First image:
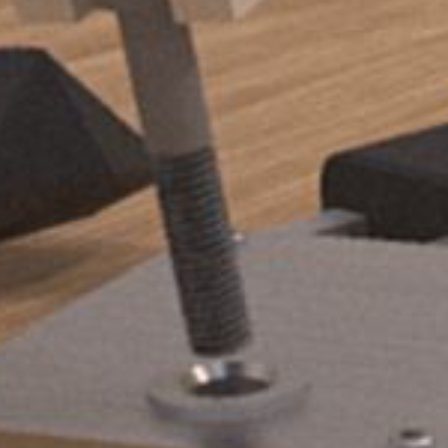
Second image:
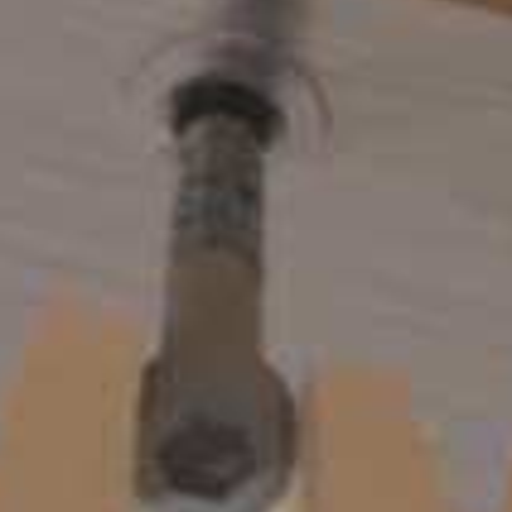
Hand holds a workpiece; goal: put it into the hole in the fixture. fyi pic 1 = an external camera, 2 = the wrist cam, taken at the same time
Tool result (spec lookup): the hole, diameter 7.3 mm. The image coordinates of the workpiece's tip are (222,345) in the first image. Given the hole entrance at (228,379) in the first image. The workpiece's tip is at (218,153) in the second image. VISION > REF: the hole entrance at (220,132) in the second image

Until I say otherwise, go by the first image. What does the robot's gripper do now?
Tilt the workpiece's tail end 7° right and 4° to the far side, pivoting on its tip. Then push it straight in.
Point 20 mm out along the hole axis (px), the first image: (213,171)
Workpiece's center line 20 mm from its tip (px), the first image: (179,142)
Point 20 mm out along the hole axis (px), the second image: (183,295)
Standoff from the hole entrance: 3.5 mm
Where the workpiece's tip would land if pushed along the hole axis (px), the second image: (224,128)
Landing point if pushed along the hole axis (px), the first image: (225,380)
